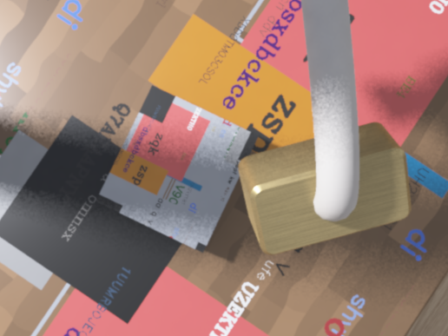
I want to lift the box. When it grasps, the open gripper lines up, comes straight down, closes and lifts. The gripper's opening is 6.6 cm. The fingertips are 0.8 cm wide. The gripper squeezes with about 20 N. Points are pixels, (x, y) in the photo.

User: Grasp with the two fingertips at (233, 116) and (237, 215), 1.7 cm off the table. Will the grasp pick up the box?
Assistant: No
